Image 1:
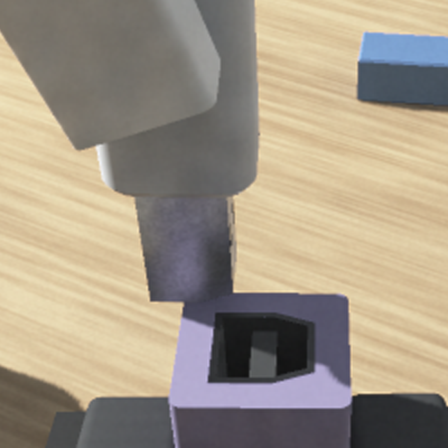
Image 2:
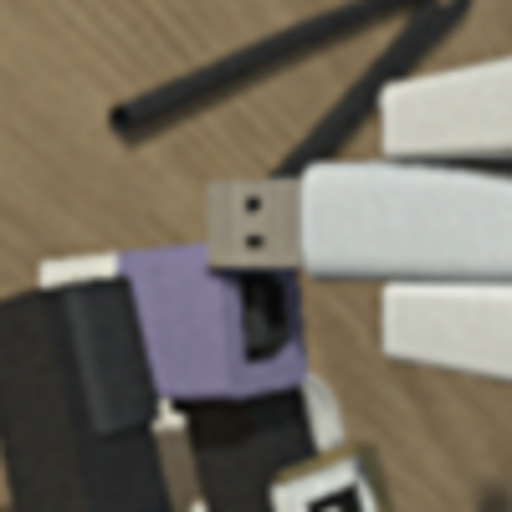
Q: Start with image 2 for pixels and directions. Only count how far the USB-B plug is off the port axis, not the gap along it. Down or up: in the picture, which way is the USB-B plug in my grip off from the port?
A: up

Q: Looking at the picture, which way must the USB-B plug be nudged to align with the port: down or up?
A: Down

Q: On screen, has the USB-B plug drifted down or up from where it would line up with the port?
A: Up

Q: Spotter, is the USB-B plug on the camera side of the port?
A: Yes

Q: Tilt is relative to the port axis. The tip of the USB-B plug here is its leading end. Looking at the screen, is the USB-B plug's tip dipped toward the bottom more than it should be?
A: No
